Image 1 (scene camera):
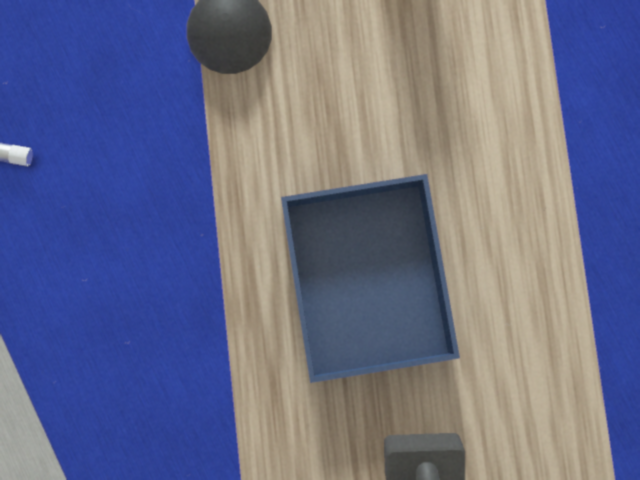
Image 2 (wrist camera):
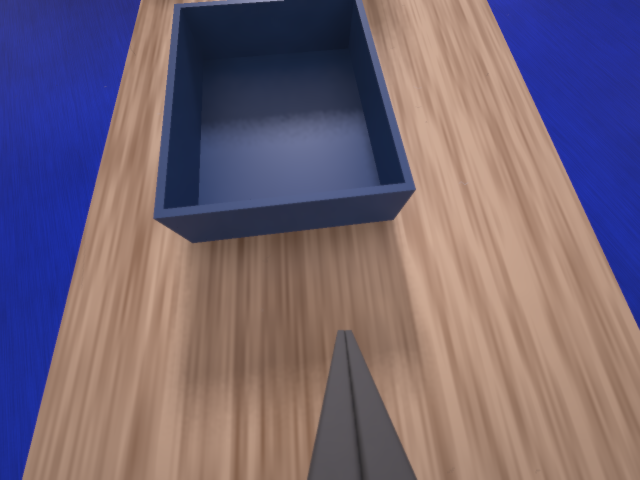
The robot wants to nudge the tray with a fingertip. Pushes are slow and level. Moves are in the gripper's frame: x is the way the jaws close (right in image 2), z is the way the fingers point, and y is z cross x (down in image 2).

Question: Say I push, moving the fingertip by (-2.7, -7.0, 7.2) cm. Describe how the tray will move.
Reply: It slides along with almost no turn.

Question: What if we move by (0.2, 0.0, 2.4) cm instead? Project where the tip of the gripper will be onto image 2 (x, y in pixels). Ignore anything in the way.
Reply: (342, 298)

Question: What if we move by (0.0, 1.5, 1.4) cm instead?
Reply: (339, 338)

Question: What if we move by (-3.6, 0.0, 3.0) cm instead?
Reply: (265, 290)

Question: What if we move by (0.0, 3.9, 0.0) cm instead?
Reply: (338, 398)

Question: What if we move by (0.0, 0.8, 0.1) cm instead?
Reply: (342, 351)

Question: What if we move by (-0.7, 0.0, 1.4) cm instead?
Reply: (325, 313)

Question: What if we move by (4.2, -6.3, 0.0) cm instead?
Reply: (511, 181)
